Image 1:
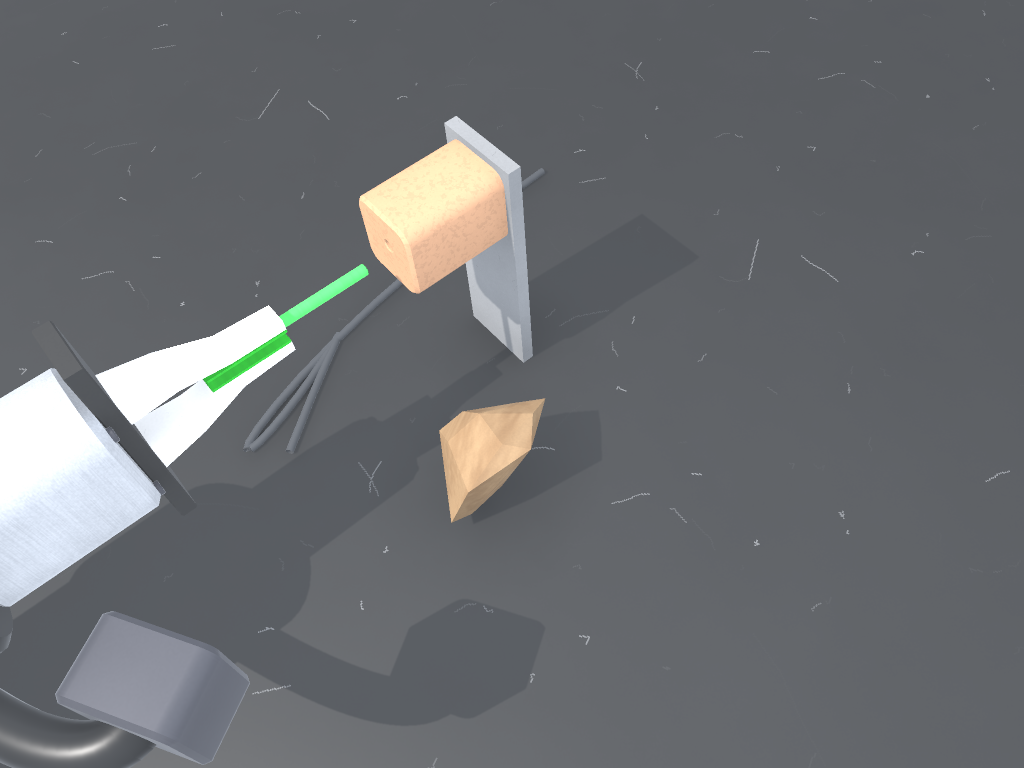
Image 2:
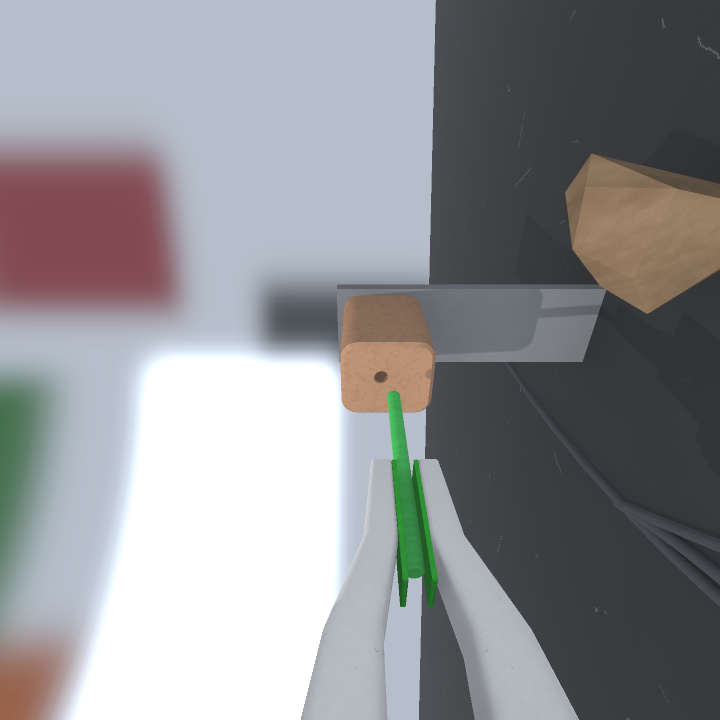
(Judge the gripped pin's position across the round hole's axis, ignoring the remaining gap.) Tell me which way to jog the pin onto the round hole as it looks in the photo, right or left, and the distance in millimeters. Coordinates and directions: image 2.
Left, 3.4 millimeters
